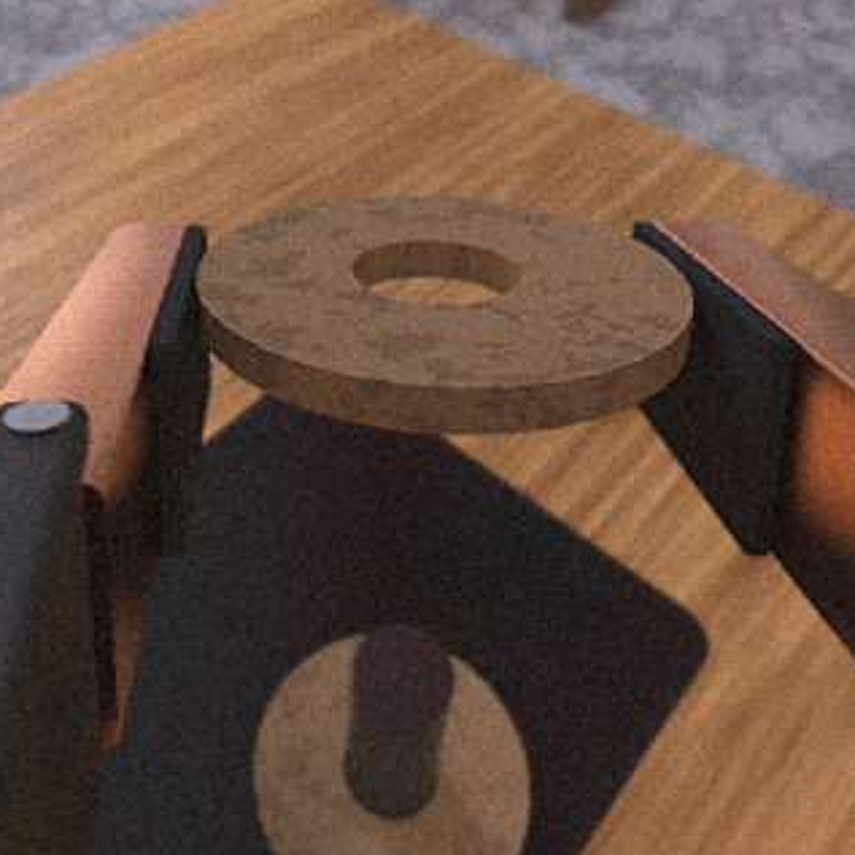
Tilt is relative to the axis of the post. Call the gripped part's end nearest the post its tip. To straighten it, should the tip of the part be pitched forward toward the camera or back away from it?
The tip should be pitched back away from the camera.
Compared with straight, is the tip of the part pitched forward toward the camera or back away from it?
The tip is pitched forward toward the camera.
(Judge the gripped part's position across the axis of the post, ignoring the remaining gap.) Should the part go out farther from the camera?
Yes
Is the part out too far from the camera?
No
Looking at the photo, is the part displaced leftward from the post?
Yes
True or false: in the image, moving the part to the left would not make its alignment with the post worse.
False
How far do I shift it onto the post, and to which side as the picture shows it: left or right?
2 mm to the right
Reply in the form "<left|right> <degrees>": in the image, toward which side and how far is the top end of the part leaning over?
left 4
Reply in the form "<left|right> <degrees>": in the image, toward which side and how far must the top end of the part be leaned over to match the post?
right 4
